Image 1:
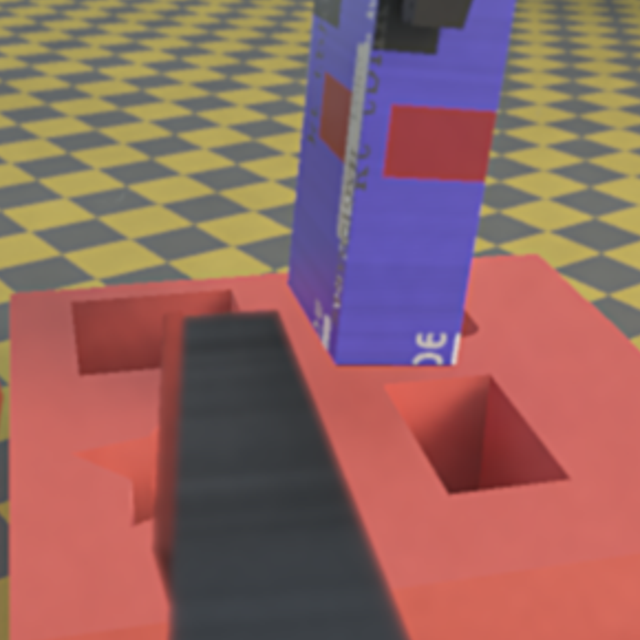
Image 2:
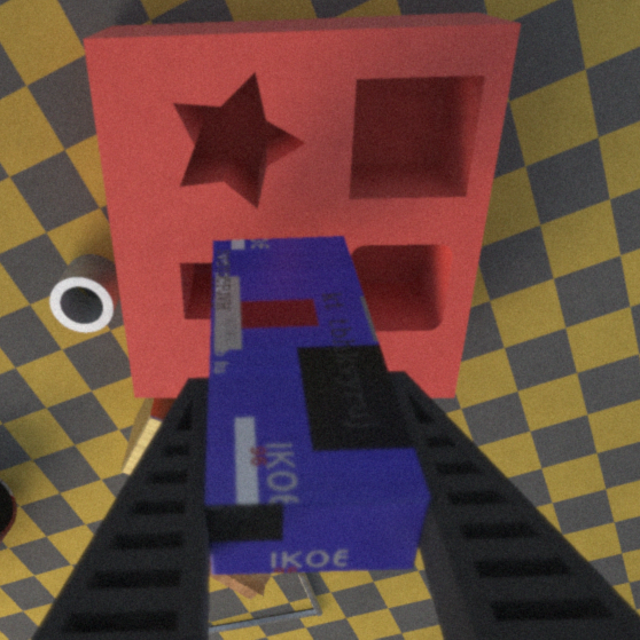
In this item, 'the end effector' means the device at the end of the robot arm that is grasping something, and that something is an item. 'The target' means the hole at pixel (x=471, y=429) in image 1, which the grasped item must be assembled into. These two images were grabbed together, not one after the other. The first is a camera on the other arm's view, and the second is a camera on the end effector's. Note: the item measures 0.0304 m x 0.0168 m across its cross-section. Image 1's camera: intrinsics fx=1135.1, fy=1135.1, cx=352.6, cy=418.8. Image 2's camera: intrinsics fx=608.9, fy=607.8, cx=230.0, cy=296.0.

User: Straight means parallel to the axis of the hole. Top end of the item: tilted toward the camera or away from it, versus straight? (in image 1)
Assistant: Away

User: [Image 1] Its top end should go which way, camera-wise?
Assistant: Toward the camera.

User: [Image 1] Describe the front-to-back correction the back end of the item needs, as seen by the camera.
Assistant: Leaning toward the camera

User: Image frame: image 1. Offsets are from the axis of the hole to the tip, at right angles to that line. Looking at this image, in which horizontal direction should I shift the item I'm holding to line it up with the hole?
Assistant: To the right.

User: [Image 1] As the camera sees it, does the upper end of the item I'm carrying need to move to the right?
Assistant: No

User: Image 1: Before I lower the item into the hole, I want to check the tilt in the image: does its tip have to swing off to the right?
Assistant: Yes

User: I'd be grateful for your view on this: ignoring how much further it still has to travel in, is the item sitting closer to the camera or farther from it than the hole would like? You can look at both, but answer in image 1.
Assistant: farther

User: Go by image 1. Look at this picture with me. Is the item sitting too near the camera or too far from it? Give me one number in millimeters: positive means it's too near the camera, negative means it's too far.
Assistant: -5 mm

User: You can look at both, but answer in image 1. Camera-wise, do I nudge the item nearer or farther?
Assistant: nearer
